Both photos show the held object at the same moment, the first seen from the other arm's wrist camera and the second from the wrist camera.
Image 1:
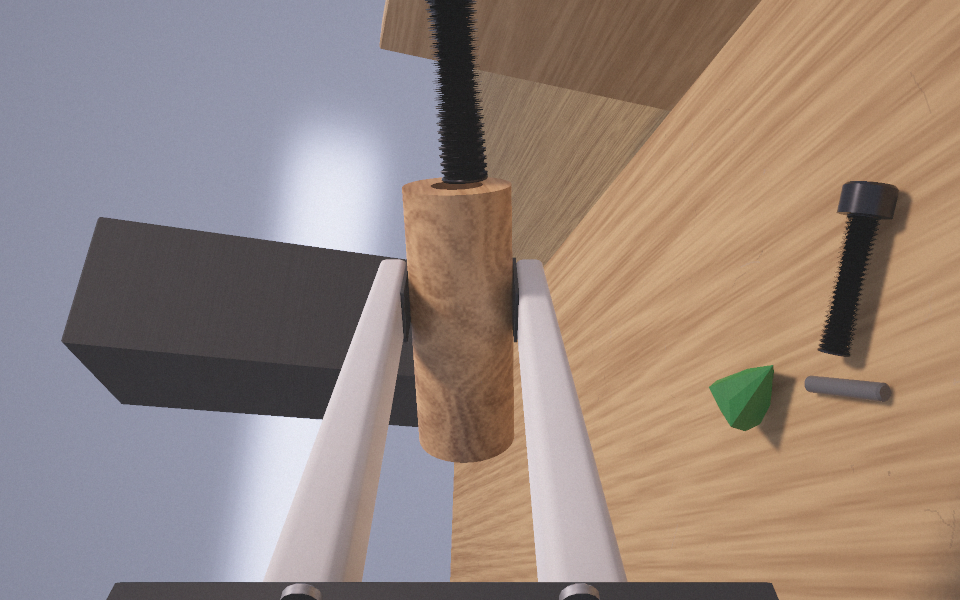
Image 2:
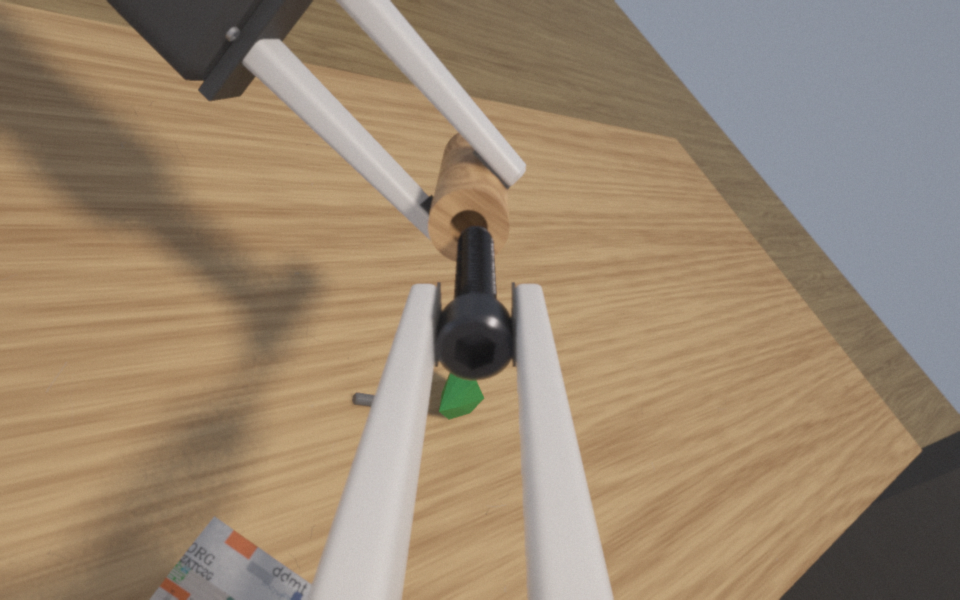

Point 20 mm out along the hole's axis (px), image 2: [466, 255]
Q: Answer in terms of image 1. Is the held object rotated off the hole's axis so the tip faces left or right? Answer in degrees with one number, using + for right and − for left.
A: +2.5
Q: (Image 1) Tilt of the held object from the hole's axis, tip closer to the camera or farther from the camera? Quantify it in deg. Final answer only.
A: Farther, 0.4°
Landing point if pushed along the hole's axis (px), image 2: [475, 241]
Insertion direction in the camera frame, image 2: [0.02, -0.51, 0.86]
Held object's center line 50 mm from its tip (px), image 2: [475, 318]
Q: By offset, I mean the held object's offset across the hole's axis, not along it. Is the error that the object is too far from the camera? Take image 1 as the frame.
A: Yes
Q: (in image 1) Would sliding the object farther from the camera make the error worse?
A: Yes
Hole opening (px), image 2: [468, 227]
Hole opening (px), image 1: [456, 185]
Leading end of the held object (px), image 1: [464, 179]
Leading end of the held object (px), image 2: [475, 242]
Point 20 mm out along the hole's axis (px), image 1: [453, 98]
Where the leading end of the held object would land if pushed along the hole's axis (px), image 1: [465, 181]
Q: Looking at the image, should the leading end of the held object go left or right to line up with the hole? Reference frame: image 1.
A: Left
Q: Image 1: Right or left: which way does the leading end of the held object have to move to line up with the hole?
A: Left
